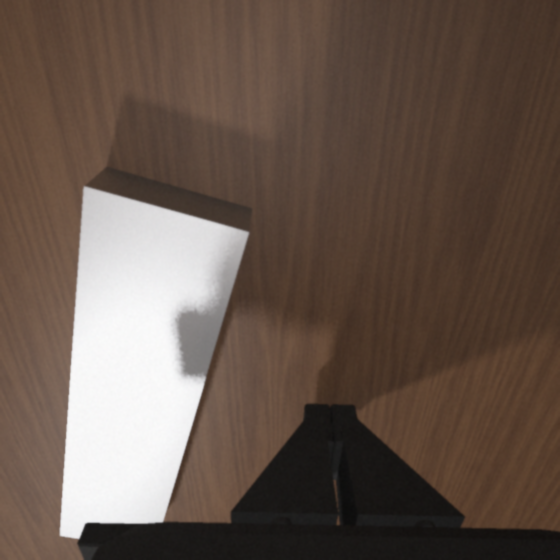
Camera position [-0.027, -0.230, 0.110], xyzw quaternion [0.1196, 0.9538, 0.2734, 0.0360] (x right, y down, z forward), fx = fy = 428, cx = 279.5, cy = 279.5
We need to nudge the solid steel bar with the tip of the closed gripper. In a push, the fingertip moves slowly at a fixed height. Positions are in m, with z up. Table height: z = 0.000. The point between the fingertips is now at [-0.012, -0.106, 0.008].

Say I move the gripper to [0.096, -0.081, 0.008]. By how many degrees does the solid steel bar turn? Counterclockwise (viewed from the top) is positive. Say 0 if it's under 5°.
-25
